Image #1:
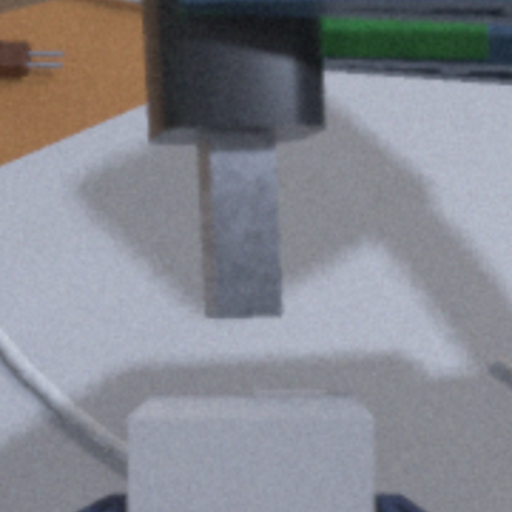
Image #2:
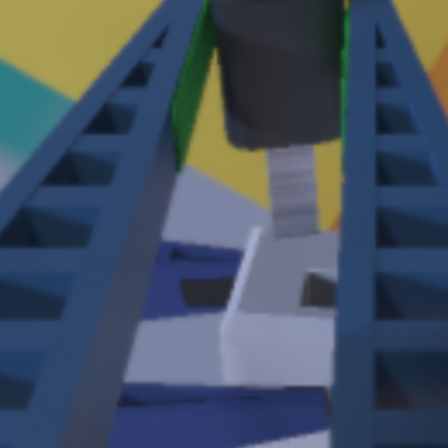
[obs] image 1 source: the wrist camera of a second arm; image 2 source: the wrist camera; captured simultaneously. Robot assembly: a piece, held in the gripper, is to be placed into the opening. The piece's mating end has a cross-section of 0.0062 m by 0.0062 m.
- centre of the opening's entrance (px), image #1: [289, 392]
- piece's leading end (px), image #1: [243, 317]
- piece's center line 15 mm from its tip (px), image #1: [236, 156]
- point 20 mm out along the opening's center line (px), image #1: [289, 186]
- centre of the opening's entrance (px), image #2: [329, 288]
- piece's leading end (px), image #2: [295, 224]
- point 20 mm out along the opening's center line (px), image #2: [326, 167]
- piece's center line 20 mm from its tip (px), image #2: [285, 96]
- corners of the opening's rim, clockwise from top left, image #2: [308, 270], [358, 273], [352, 308], [300, 304]
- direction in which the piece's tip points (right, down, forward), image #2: [0.03, 0.91, 0.41]
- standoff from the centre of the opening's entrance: 7 mm
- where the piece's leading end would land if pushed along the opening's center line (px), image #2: [296, 265]
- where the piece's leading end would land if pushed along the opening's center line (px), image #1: [243, 394]
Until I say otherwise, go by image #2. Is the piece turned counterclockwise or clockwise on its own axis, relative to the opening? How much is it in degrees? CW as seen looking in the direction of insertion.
counterclockwise, 14.8 degrees
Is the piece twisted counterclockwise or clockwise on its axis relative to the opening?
counterclockwise
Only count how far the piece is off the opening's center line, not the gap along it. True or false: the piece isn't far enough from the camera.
False
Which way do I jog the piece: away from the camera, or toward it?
toward
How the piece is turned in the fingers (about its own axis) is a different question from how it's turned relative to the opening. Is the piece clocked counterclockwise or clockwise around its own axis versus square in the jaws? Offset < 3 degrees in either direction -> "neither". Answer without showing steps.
counterclockwise
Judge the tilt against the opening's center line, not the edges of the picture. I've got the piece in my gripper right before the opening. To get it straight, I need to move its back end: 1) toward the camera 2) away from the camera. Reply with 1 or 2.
1
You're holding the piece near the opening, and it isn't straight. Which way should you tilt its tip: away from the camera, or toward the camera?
away
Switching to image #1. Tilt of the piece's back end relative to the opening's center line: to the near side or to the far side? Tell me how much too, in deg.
near side, 2.2 degrees
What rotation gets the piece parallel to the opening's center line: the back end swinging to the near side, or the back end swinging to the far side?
far side
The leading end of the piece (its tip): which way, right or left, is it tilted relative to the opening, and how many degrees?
Right, 2.3°
